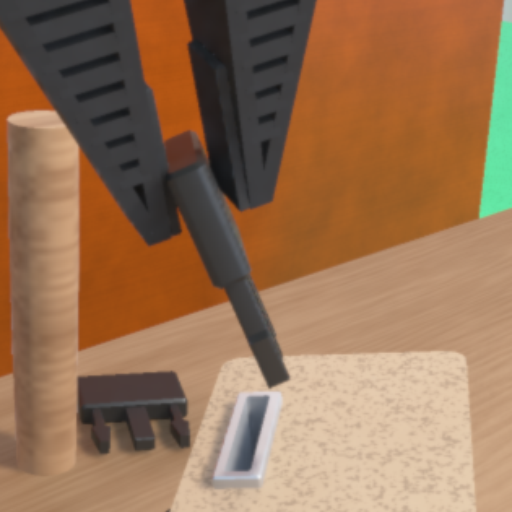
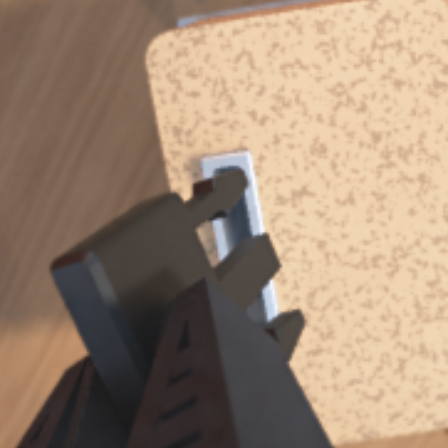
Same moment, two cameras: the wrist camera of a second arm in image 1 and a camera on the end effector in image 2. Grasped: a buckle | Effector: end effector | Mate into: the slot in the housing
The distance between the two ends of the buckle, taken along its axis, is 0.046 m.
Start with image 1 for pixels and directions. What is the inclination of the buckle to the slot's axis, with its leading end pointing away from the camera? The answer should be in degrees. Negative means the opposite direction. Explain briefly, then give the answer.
If it were straight, the buckle would be seen about 66° from end-on
It's seen about 70° from end-on
Its tail end leans 70 - 66 = 4° away from the camera, so its leading end points toward the camera
Answer: -4
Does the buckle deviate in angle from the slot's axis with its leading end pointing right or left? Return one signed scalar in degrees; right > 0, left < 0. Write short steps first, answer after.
Leading end at (272, 358)
30 mm back along its center line: (213, 225)
If it were straight, that would be at (259, 216)
The difference has a component of 46.8 px left
At about 5.19 px/mm, that's 46.8 / 5.19 = 9.0 mm
Its tail end leans asin(9.0 / 30) = 17° that way, so its leading end points right
Answer: 17
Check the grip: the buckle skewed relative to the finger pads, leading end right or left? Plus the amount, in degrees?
right, 7°
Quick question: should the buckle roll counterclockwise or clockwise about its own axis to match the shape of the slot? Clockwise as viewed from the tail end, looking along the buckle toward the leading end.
clockwise
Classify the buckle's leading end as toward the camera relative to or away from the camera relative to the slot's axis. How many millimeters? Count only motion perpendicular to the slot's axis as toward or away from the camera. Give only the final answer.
away, 3.3 mm
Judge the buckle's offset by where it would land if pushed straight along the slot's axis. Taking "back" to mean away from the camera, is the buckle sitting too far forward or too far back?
too far back
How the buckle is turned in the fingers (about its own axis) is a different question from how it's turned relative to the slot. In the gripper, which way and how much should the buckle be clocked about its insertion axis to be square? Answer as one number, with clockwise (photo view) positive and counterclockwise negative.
-16°
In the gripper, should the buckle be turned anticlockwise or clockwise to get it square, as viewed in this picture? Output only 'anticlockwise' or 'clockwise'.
anticlockwise
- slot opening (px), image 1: (248, 431)
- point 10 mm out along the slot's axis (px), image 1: (244, 386)
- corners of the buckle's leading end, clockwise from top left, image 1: (255, 340), (275, 331), (290, 379), (268, 389)
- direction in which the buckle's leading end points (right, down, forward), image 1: [0.38, 0.88, 0.29]
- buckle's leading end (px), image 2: (263, 251)
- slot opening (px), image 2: (241, 251)
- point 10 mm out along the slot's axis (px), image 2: (237, 270)
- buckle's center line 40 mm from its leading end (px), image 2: (154, 372)
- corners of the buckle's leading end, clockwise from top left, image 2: (219, 175), (242, 167), (307, 324), (283, 329)
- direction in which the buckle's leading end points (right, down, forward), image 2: [0.32, -0.27, 0.91]
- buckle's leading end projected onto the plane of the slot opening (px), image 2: (266, 225)
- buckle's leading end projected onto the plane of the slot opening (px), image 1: (277, 420)
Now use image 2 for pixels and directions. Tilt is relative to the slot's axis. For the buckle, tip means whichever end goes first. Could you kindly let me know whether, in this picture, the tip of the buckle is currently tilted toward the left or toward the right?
The tip is tilted toward the right.
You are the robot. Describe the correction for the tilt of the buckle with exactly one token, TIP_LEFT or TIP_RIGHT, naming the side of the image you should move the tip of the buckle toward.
TIP_LEFT
